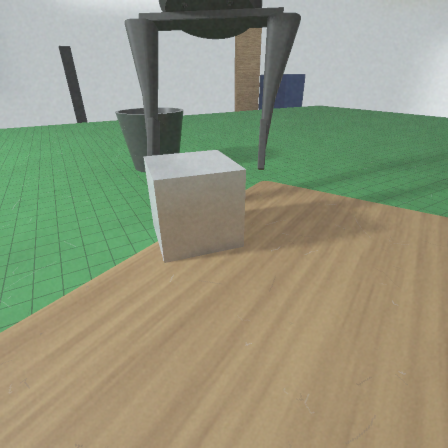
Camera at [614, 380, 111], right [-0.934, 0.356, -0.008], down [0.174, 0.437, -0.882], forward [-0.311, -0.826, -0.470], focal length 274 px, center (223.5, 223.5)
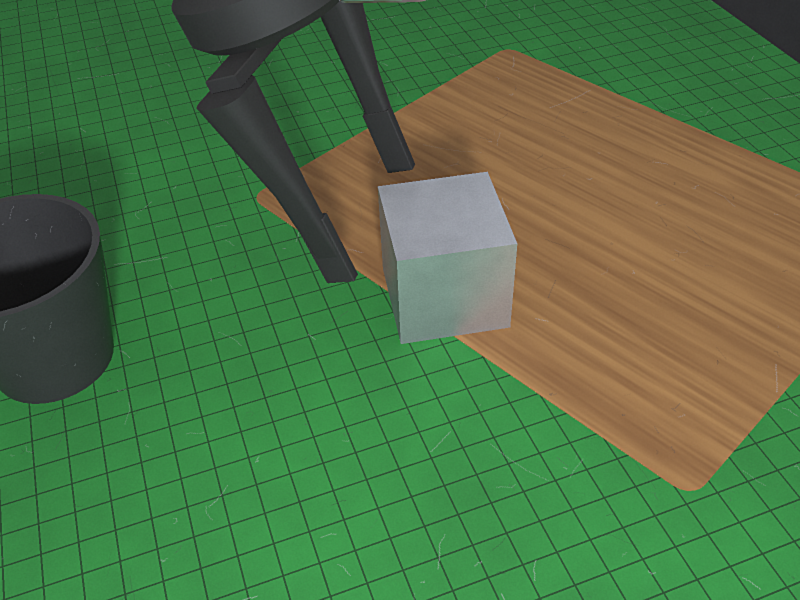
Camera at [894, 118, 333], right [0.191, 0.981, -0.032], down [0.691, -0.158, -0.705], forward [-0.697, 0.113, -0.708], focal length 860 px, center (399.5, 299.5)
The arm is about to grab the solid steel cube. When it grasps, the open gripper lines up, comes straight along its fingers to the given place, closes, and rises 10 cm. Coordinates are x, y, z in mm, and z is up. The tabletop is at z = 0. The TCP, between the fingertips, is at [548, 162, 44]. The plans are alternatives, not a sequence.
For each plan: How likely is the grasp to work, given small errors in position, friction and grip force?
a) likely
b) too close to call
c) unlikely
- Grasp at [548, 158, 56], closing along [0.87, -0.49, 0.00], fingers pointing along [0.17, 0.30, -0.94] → c
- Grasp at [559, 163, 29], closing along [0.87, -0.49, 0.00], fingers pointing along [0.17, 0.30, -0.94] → c
